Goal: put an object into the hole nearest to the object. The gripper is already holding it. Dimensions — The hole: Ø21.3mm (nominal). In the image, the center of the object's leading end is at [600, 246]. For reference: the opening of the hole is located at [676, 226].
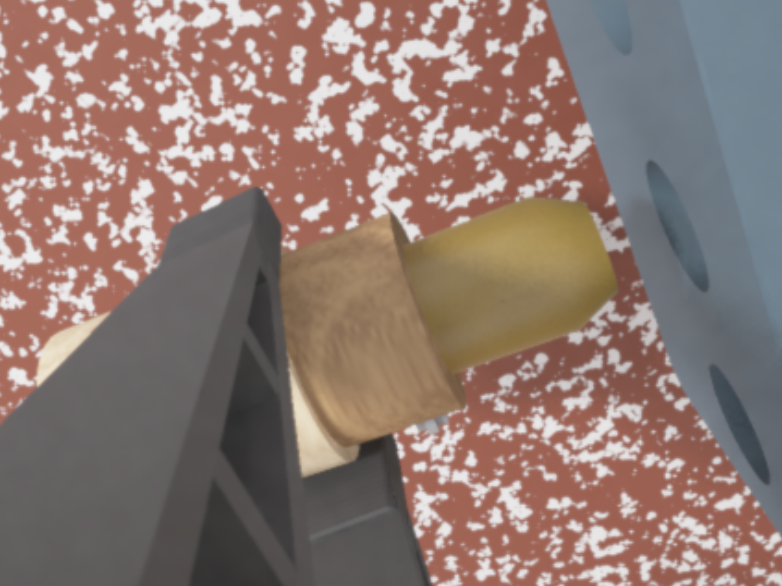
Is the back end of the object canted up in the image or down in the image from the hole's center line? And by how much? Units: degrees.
Up, 2°
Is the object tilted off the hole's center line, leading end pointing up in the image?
No
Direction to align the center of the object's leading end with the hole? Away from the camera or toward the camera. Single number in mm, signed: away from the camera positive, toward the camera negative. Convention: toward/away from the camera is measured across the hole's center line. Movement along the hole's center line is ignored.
+7.6
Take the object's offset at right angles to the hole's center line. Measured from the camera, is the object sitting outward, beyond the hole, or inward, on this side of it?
Inward
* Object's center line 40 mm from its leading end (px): [342, 340]
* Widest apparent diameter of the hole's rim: 144 px
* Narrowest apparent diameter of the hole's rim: 28 px
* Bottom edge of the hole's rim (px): [705, 292]
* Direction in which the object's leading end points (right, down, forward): [0.90, -0.35, -0.26]
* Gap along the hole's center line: 11.8 mm
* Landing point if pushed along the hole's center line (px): [682, 213]
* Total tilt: 2°
